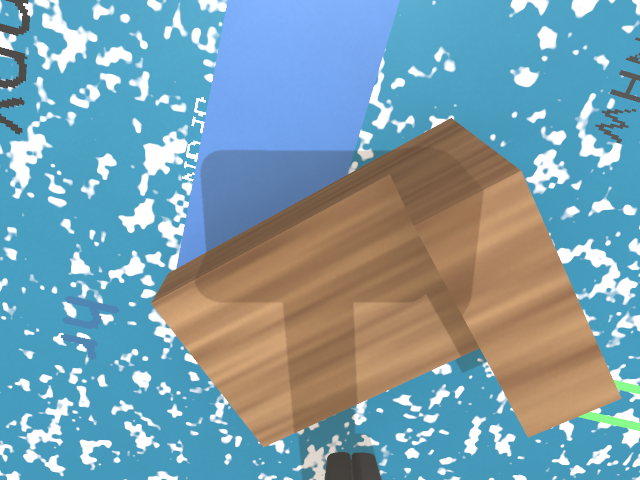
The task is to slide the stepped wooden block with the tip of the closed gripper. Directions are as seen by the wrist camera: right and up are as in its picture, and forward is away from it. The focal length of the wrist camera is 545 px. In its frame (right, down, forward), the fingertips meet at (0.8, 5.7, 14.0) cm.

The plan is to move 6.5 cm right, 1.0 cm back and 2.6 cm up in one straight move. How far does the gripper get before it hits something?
All the way

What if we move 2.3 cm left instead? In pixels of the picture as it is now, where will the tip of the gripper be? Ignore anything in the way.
(259, 461)

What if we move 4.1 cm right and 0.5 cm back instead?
(518, 471)
